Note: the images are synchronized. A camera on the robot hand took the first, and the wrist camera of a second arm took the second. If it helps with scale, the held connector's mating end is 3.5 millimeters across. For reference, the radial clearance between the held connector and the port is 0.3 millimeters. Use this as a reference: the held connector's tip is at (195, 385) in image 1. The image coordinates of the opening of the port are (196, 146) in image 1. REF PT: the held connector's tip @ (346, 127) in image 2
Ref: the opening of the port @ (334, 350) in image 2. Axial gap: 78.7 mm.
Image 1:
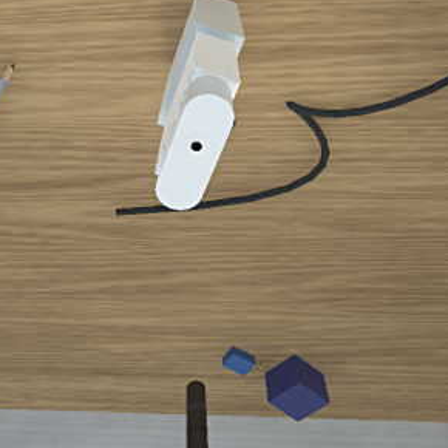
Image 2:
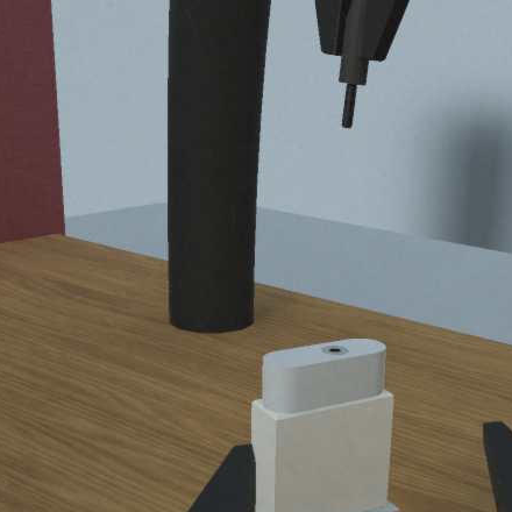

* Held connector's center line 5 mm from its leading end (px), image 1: (196, 414)
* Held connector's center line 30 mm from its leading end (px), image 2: (358, 31)
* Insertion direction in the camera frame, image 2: [-0.05, 0.94, 0.33]
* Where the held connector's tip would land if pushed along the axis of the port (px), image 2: (336, 353)
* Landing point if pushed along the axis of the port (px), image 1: (204, 152)

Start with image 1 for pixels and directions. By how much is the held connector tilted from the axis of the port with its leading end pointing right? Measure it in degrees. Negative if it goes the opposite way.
-3

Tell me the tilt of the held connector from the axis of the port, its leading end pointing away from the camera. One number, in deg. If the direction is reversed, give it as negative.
4

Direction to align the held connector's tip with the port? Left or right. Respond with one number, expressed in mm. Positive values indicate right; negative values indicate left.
-2.7

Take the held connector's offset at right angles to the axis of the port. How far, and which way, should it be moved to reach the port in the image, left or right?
2.7 mm left

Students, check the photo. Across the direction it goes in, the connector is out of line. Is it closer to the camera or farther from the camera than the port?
Farther

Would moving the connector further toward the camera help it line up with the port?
Yes
